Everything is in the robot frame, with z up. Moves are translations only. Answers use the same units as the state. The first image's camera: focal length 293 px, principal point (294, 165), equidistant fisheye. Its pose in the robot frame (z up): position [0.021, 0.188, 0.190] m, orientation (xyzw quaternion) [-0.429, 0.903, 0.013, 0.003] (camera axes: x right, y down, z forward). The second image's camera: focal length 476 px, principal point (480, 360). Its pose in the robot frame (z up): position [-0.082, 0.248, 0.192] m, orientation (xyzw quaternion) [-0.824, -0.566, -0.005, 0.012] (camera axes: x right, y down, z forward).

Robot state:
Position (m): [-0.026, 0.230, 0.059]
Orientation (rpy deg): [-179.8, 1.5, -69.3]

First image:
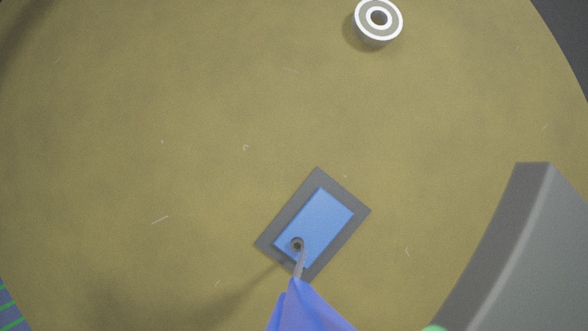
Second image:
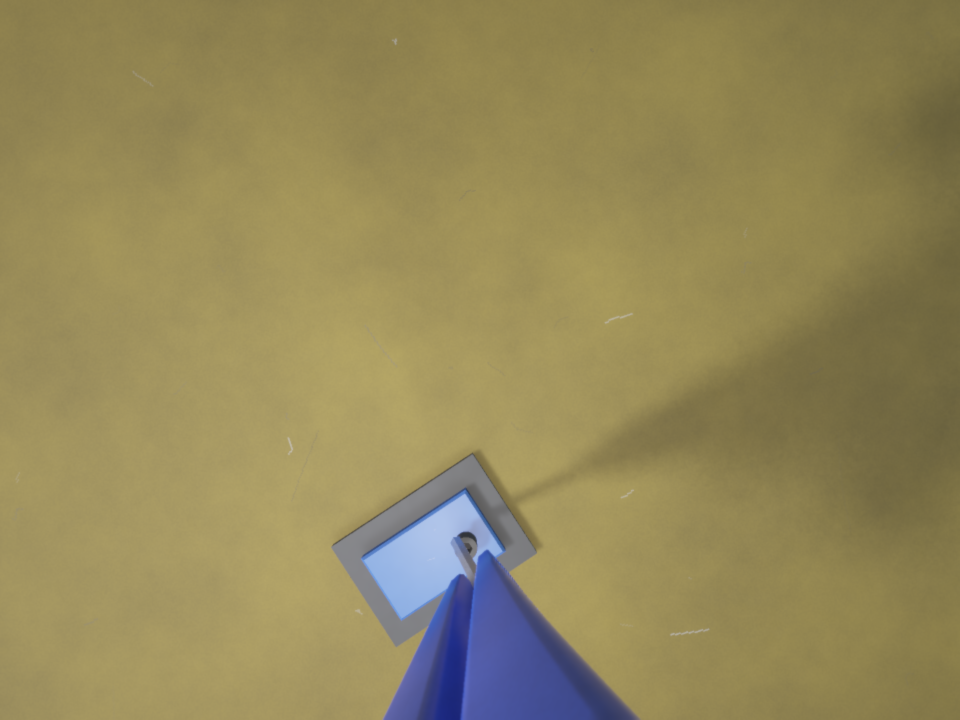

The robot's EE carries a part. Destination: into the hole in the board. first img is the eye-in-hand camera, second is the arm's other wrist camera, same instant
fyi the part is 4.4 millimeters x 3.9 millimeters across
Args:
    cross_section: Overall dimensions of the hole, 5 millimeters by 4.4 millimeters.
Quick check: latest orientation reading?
[-179.8, 1.5, -69.3]
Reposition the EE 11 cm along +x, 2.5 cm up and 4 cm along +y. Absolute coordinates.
[0.084, 0.270, 0.084]
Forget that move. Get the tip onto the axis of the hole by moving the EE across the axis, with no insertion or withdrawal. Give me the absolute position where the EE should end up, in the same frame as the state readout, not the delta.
[-0.022, 0.232, 0.059]
